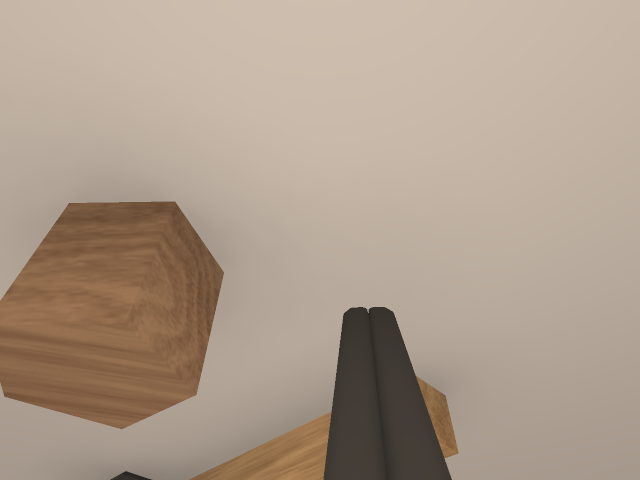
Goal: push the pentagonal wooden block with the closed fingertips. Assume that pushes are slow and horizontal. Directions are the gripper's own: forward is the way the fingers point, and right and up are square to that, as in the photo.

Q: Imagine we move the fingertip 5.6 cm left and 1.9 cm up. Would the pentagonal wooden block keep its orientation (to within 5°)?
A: No.
